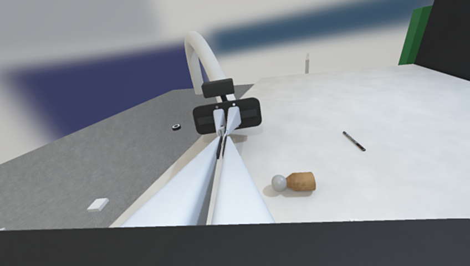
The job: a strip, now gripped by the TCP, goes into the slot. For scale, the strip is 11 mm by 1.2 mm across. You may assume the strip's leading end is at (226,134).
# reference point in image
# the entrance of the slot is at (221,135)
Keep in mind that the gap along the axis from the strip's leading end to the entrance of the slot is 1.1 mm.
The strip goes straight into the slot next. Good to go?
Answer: Not yet. Roll the strip 27 degrees counterclockwise, as seen from its tail end. Shift the strip 5.7 mm left and 1.3 mm down in the image. Then push it straight in.
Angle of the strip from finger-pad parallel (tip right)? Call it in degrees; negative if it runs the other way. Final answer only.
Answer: +1
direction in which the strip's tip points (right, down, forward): [0.01, -0.11, 0.99]
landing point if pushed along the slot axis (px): (226,134)
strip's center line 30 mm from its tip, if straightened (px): (223,138)
